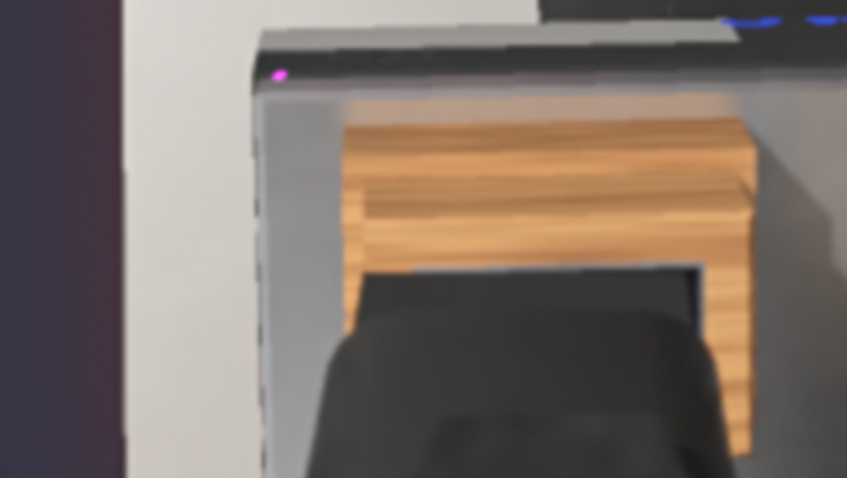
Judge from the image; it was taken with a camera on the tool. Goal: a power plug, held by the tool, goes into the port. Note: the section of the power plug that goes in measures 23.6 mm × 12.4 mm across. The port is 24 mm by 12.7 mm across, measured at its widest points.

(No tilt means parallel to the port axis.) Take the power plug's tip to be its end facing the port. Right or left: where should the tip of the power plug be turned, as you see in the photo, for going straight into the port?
left
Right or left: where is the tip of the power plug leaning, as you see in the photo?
right
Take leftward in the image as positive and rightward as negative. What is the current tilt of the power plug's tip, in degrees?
-3°
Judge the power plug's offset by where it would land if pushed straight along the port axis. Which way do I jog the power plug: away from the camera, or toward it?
away
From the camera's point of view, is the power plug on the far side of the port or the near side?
The near side
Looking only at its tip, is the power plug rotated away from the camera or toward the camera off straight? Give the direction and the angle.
Toward the camera, 3°
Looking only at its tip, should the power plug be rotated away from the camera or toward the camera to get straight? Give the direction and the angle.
Away from the camera, 3°
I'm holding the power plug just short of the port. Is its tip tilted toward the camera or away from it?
Toward the camera.
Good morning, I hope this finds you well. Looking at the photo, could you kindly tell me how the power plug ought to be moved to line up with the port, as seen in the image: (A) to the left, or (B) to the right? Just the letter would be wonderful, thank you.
B
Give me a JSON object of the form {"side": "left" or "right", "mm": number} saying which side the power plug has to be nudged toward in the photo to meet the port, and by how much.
{"side": "right", "mm": 3}
